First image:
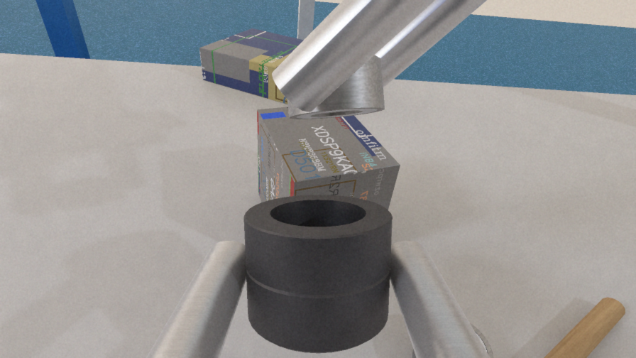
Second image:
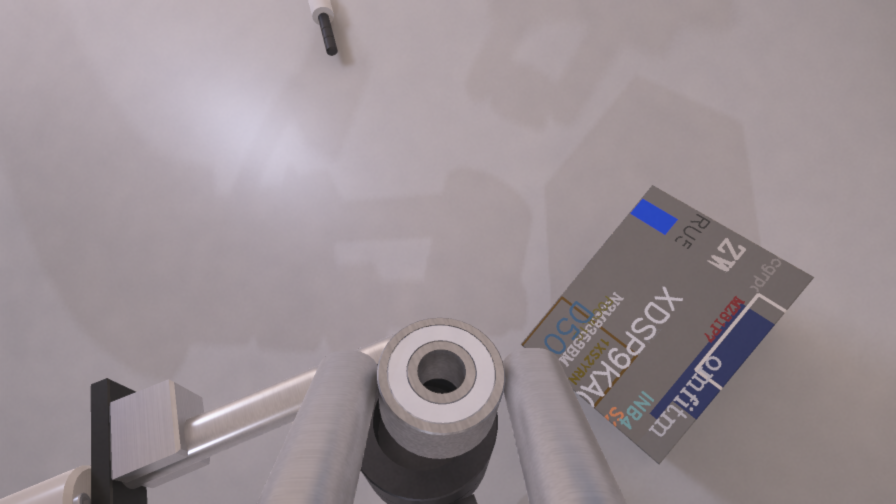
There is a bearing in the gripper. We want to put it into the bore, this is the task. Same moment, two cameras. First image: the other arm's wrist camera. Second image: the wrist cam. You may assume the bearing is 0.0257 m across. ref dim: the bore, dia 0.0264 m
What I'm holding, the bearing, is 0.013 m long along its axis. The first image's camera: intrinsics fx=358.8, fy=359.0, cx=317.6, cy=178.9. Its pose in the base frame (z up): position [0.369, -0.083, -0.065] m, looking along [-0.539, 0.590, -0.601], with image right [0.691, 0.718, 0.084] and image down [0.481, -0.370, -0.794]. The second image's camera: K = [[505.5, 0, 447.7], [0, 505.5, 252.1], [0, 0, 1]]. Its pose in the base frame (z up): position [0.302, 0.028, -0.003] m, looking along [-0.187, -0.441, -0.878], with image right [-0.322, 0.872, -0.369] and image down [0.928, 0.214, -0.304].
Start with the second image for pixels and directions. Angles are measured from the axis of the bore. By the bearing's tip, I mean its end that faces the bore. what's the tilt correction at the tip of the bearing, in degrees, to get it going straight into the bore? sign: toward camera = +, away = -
-6°
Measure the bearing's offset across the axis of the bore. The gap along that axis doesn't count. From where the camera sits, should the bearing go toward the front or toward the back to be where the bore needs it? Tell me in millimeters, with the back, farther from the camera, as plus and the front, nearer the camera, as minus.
+4.0 mm
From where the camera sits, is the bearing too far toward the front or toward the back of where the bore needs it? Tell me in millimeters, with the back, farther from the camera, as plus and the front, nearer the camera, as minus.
-4.0 mm
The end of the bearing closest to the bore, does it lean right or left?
It leans left.
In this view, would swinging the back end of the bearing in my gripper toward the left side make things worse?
No
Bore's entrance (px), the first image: [318, 211]
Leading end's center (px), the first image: [336, 113]
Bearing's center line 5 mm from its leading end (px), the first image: [334, 95]
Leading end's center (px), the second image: [438, 398]
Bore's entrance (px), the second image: [422, 417]
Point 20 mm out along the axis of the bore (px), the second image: [419, 392]
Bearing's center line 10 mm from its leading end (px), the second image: [440, 377]
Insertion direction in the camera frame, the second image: [-0.01, 0.56, 0.83]
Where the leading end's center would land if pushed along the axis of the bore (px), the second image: [439, 431]
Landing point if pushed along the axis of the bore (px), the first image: [335, 208]
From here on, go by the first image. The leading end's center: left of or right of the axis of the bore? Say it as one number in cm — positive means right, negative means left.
0.49
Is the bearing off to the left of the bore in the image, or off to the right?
It's off to the right.
